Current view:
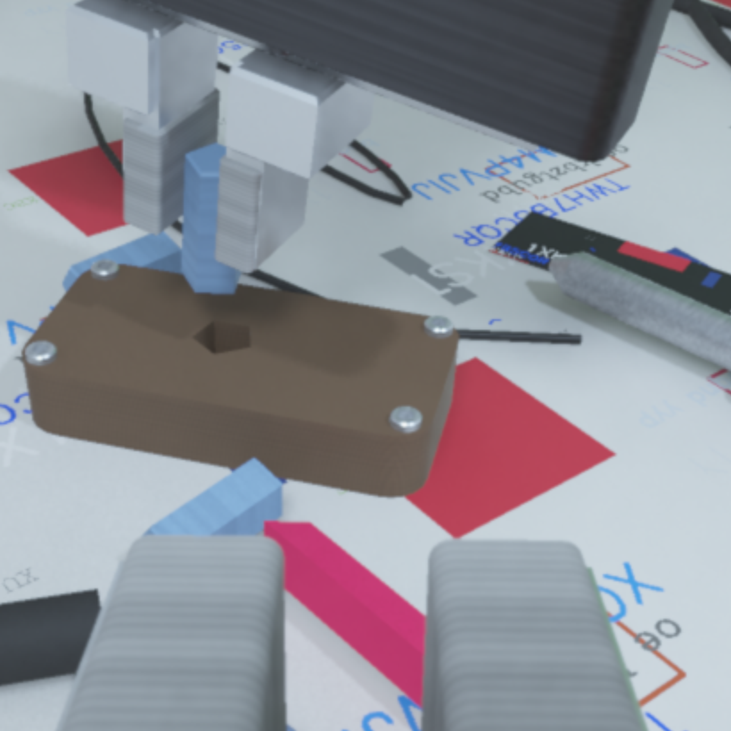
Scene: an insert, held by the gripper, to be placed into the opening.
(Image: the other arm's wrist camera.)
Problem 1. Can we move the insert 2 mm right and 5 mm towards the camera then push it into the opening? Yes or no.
No. Swing the insert's upper end 4 deg left and 5 deg away from the camera, pivoting on its bottom. Turn it 13 deg counterclockwise, as seen from its upper end. Then make that move, and guide it straight in.
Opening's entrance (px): (224, 337)
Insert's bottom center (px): (212, 279)
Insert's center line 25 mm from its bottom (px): (217, 179)
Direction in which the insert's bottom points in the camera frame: [-0.14, 0.66, 0.74]
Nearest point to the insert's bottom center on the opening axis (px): (222, 292)
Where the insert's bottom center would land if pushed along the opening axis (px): (214, 324)
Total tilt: 7 deg
